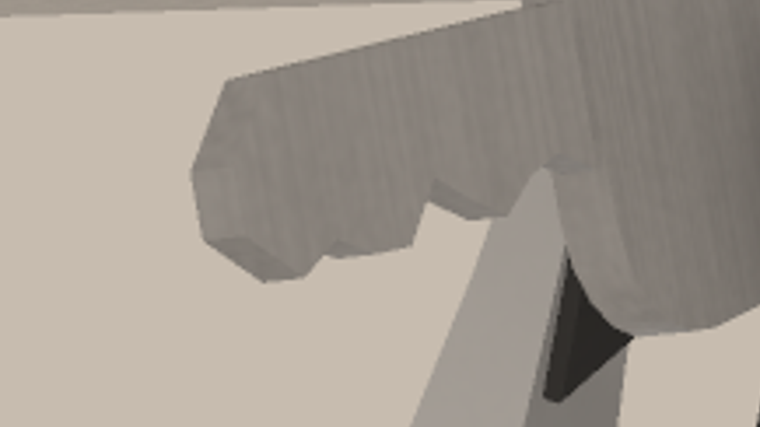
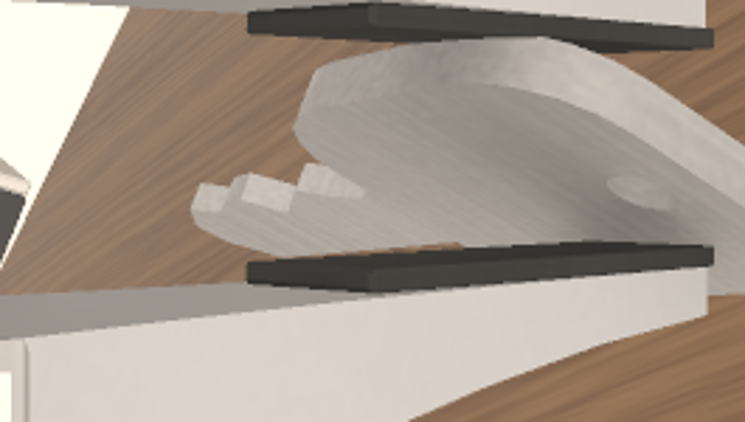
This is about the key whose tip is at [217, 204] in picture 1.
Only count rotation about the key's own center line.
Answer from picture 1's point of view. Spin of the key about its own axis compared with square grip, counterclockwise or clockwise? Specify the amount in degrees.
counterclockwise, 27°
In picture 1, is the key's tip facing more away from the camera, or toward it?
toward
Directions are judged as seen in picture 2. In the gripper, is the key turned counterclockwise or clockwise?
clockwise
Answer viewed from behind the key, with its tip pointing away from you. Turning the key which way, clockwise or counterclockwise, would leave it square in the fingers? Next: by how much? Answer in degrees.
counterclockwise, 27°
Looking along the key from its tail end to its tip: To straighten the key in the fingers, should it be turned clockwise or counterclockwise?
counterclockwise
